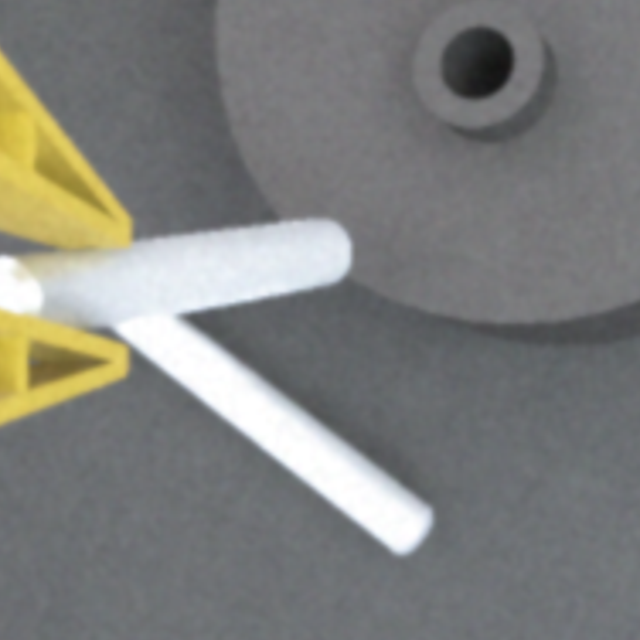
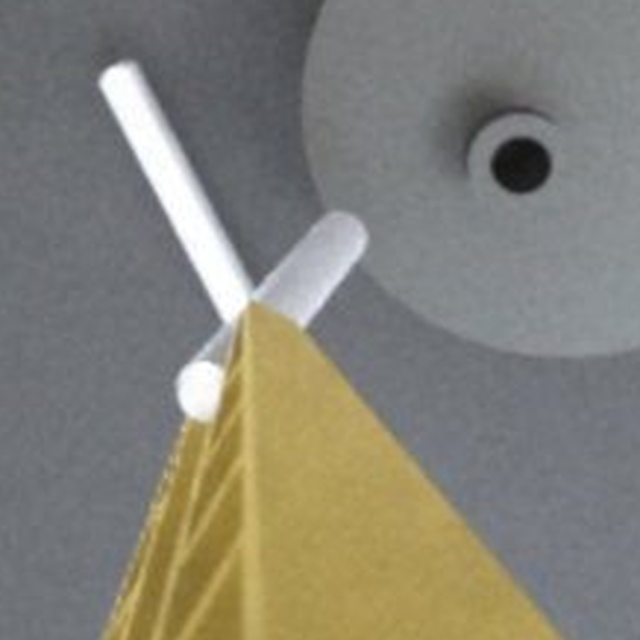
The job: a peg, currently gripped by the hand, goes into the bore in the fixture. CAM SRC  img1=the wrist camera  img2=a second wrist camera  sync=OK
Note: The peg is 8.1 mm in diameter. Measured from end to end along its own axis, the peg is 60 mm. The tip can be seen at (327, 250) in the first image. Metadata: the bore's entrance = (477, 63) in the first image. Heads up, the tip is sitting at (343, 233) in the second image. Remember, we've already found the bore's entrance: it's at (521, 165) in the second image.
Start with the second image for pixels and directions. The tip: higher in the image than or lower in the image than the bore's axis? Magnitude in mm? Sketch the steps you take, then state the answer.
Tip at (343, 233), bore at (521, 165)
Gap along the axis ≈ 1.0 mm
Pushed straight in, it lands at (343, 231)
Its miss has a component of 72.5 px down in the image
Scale that way ≈ 6.2 px/mm
Offset = 72.5 / 6.2 = 11.7 mm
=> Lower, 11.7 mm
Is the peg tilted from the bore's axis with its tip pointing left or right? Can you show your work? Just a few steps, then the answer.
Tip at (343, 233)
50 mm back along its center line: (234, 363)
If it were straight, that would be at (343, 336)
The difference has a component of 109.3 px left
At about 8.15 px/mm, that's 109.3 / 8.15 = 13.4 mm
Its rear end leans asin(13.4 / 50) = 16° that way, so its tip points right
=> Right
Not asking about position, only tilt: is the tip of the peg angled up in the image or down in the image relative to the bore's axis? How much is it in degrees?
Up, 6°
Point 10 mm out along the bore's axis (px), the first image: (456, 41)
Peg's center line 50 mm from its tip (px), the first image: (70, 291)
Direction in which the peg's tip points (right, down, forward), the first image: [0.57, -0.08, 0.82]
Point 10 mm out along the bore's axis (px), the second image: (530, 179)
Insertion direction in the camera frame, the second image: [0.15, -0.17, 0.97]
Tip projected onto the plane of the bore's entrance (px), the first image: (329, 251)
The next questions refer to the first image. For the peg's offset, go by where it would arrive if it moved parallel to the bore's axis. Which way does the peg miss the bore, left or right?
left
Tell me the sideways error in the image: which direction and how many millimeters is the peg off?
Left, 19.3 mm
